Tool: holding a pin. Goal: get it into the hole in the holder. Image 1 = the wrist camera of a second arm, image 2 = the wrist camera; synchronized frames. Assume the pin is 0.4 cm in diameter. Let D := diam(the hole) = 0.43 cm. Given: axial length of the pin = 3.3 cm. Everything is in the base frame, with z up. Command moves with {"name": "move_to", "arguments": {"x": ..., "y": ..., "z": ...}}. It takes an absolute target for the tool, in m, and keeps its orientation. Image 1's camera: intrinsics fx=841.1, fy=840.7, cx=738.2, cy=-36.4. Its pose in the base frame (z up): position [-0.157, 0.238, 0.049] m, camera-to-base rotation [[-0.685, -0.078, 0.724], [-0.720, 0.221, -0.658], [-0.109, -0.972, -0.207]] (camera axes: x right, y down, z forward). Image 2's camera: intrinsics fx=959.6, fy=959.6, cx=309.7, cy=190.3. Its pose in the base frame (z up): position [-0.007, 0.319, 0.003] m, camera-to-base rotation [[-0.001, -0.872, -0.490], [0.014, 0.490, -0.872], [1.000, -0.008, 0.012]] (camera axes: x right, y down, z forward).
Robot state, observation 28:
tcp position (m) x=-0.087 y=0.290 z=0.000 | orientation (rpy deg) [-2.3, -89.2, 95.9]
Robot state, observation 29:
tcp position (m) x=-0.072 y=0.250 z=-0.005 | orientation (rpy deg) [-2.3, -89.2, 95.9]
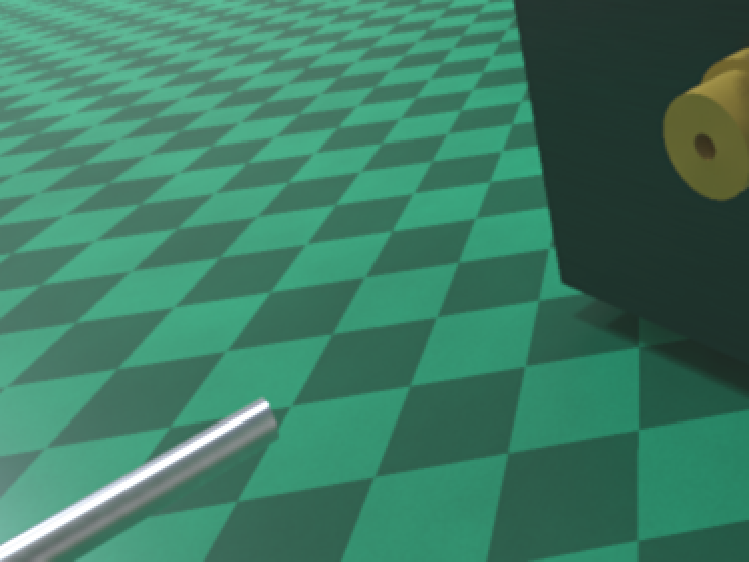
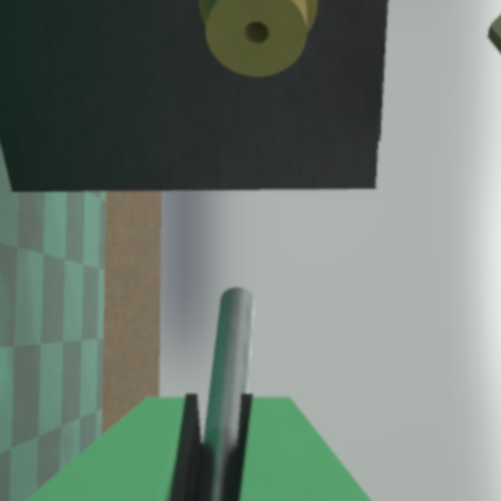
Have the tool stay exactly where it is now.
{"name": "move_to", "arguments": {"x": -0.072, "y": 0.250, "z": -0.005}}
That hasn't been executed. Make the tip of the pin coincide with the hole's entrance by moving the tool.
{"name": "move_to", "arguments": {"x": -0.062, "y": 0.187, "z": -0.005}}
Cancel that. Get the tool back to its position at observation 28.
{"name": "move_to", "arguments": {"x": -0.087, "y": 0.290, "z": 0.000}}
